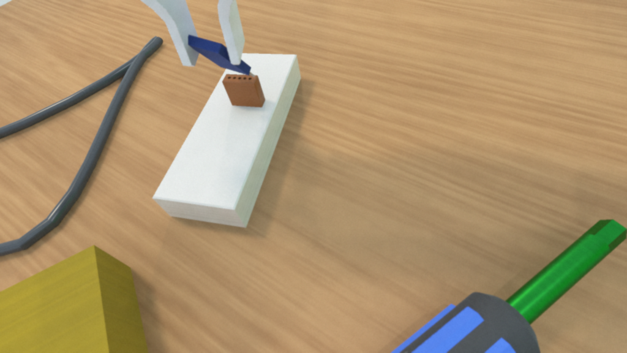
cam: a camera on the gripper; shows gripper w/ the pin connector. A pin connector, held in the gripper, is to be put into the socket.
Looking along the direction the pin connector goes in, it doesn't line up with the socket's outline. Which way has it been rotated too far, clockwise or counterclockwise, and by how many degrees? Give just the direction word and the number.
clockwise 13
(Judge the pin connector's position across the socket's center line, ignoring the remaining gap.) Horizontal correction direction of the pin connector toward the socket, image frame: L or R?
L
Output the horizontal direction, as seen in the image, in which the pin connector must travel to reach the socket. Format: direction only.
left
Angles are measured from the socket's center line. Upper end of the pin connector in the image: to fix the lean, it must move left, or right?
right
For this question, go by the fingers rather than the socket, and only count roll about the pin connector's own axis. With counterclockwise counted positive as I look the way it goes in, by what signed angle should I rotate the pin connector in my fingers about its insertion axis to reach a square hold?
21°
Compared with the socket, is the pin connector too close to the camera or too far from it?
Too close
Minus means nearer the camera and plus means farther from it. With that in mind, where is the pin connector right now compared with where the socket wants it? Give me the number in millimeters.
-1.6 mm
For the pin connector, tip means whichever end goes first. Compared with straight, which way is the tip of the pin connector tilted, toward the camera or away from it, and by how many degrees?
Away from the camera, 30°
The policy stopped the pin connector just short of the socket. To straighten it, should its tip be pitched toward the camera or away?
Its tip should be pitched toward the camera.
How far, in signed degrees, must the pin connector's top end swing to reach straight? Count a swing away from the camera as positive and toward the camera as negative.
+30°
